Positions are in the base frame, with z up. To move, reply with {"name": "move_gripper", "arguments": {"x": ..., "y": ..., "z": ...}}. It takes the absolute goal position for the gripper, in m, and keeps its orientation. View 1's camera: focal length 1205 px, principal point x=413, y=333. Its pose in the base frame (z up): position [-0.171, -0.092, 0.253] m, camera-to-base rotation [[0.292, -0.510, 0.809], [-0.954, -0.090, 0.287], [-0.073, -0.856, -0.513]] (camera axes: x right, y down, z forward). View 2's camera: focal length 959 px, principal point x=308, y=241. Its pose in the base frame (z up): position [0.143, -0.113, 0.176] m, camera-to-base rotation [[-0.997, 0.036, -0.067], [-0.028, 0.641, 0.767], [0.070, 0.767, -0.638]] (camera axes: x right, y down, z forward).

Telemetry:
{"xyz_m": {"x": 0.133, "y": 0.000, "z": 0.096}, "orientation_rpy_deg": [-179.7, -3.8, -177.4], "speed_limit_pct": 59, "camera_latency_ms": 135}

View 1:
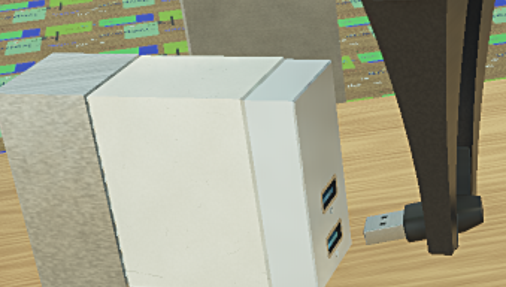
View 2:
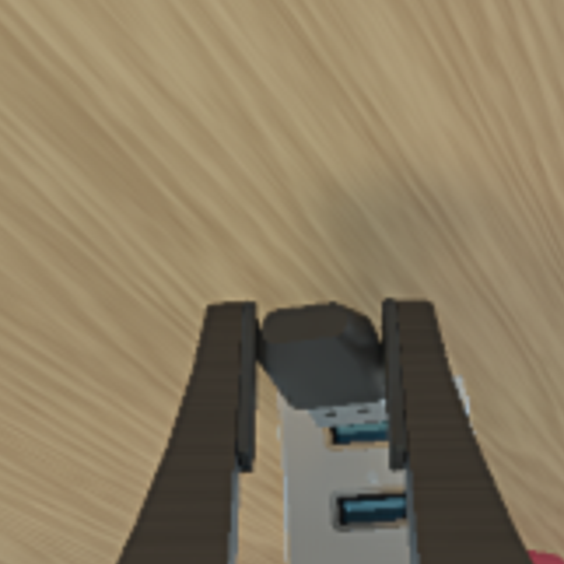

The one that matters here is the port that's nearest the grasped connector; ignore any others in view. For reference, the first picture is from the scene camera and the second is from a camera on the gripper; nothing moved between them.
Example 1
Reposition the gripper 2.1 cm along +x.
{"name": "move_gripper", "arguments": {"x": 0.154, "y": 0.000, "z": 0.096}}

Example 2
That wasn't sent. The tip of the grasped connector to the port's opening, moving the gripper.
{"name": "move_gripper", "arguments": {"x": 0.130, "y": 0.009, "z": 0.095}}
